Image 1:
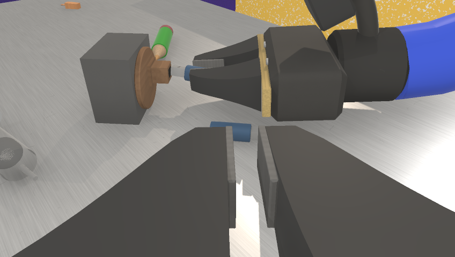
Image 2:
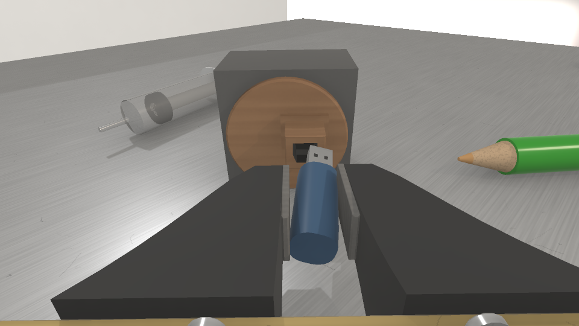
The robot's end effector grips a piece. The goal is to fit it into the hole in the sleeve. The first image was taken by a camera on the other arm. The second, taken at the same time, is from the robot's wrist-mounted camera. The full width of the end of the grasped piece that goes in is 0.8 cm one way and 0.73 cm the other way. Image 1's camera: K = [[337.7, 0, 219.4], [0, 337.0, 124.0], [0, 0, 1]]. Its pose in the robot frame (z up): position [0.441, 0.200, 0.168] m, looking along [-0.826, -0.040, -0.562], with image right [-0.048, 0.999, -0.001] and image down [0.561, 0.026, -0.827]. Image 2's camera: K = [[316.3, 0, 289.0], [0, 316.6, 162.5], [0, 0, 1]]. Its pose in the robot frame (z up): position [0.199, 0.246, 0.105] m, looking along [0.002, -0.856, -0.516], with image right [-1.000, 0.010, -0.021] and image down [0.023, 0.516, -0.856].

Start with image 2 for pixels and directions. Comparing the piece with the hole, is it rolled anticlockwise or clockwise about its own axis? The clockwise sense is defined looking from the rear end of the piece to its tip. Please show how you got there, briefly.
Across its tip, its midline runs from (307, 152) to (329, 158)
Matched to the hole, that would run from (307, 154) to (329, 155)
So it's rolled about 14° clockwise
So: clockwise
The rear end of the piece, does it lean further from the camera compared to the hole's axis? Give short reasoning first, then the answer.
Tip at (318, 155)
30 mm back along its center line: (314, 216)
If it were straight, that would be at (324, 209)
The difference has a component of 7.2 px further from the camera
At about 2.8 px/mm, that's 7.2 / 2.8 = 2.6 mm
Its rear end leans asin(2.6 / 30) = 5° that way, so its tip points nearer to the camera
So: yes
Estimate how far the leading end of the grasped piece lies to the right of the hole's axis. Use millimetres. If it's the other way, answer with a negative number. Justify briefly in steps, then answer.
Tip at (318, 155), hole at (305, 153)
Gap along the axis ≈ 0.7 mm
Pushed straight in, it lands at (318, 154)
Its miss has a component of 13.3 px to the right
Scale that way ≈ 2.81 px/mm
Offset = 13.3 / 2.81 = 4.7 mm
So: 4.7
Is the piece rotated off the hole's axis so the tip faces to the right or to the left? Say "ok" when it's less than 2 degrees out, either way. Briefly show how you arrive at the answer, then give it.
Tip at (318, 155)
30 mm back along its center line: (314, 216)
If it were straight, that would be at (324, 209)
The difference has a component of 10.4 px to the left
At about 3.62 px/mm, that's 10.4 / 3.62 = 2.9 mm
Its rear end leans asin(2.9 / 30) = 6° that way, so its tip points to the right
So: right
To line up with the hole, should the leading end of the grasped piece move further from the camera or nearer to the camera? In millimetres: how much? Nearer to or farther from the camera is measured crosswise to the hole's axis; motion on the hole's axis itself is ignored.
0.9 mm nearer
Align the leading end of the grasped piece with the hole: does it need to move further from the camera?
no
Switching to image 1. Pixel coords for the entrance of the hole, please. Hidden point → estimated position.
(169, 72)
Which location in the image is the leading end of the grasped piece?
(171, 70)
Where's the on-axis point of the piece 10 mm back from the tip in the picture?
(183, 72)
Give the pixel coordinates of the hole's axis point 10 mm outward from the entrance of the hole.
(181, 72)
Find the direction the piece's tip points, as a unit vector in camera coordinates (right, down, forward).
[-0.98, -0.17, 0.09]
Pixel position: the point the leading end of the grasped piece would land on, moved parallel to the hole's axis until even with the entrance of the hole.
(170, 70)
